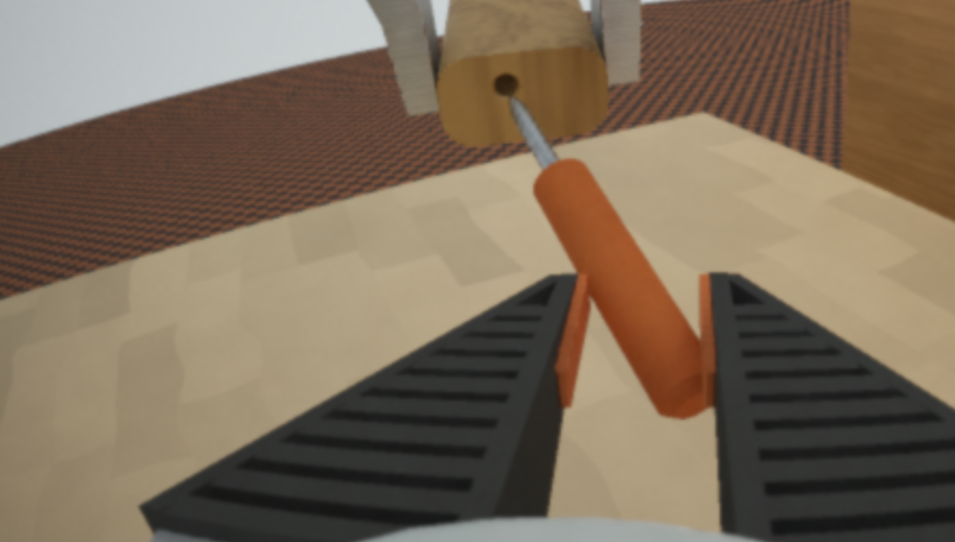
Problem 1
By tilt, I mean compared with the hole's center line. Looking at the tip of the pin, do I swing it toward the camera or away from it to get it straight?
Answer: Away
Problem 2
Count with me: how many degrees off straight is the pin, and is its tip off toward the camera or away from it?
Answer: 13 degrees, toward the camera.
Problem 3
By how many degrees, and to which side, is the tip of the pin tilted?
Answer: 16° to the left
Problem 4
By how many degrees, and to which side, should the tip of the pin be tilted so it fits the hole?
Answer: 16° to the right
